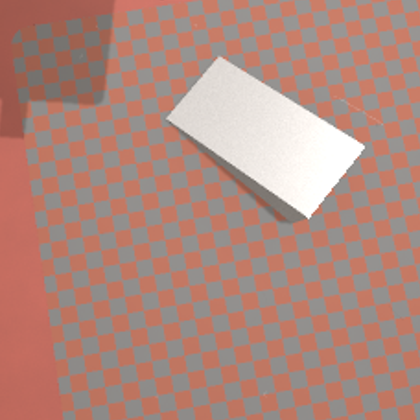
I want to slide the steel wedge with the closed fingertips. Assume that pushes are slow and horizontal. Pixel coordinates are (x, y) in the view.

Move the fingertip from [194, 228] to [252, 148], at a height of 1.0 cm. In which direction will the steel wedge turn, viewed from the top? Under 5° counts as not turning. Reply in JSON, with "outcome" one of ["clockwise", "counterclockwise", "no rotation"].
{"outcome": "clockwise"}
